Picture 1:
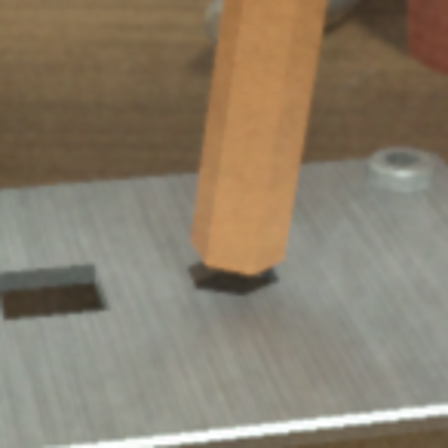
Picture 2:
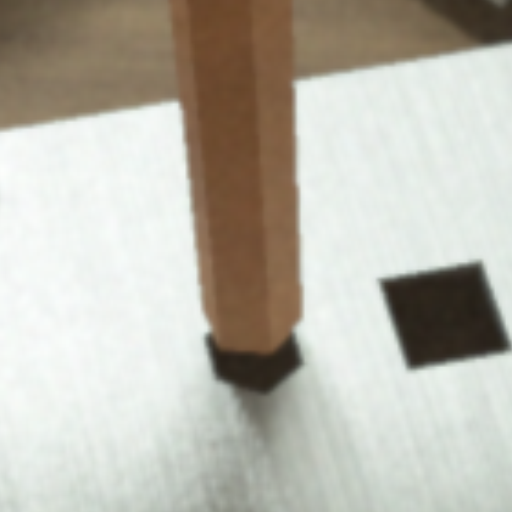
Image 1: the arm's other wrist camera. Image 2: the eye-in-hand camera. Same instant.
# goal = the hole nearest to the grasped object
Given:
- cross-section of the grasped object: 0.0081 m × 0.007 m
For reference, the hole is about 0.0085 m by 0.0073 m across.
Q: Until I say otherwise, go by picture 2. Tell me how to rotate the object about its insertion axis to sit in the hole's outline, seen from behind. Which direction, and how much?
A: Clockwise, 7 degrees

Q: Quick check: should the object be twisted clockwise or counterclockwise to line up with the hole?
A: clockwise

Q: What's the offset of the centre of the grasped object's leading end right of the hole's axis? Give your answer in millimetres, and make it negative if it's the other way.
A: -0.6

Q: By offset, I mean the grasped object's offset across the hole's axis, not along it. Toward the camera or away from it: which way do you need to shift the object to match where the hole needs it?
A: Toward

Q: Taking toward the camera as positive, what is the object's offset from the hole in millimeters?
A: -1.4 mm

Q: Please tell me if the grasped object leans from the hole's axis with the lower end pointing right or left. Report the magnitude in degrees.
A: right, 8 degrees

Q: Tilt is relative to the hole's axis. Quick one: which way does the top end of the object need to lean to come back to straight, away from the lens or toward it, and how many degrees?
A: Toward the lens, 3°

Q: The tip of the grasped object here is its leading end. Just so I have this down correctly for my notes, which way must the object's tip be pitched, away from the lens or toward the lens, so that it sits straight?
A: Away

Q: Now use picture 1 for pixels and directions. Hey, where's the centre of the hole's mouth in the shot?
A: (232, 273)

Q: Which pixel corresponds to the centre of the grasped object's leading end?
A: (236, 250)

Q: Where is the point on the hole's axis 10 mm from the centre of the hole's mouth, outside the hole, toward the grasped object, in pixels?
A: (233, 168)

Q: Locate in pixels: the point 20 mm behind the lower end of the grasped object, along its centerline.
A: (269, 35)

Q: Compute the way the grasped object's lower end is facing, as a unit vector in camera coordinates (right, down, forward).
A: [-0.12, 0.86, 0.50]

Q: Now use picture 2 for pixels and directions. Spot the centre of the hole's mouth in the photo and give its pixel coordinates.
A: (253, 350)

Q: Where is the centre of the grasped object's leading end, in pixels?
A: (252, 314)

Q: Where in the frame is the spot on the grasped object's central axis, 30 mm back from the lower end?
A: (233, 52)

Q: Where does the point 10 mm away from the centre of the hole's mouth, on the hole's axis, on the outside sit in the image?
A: (265, 281)

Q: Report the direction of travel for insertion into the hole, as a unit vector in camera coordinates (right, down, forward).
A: [0.00, 0.45, 0.89]

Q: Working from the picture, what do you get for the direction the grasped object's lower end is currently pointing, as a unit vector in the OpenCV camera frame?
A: [0.12, 0.51, 0.85]

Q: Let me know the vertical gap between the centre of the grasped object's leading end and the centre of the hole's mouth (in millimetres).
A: 3.0 mm

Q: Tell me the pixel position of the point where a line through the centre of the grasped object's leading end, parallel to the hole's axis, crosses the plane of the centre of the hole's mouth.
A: (248, 334)

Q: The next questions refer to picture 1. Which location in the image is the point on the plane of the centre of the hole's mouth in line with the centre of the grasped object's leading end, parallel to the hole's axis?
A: (236, 281)

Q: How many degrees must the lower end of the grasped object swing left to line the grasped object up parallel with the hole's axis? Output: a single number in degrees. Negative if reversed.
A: -7

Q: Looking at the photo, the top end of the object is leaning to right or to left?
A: right
